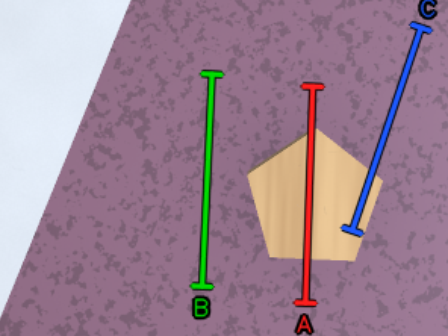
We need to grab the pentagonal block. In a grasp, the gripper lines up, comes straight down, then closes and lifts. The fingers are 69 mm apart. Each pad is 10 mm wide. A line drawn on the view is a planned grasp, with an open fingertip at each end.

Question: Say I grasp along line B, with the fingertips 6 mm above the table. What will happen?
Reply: The fingers miss it, and close on air.
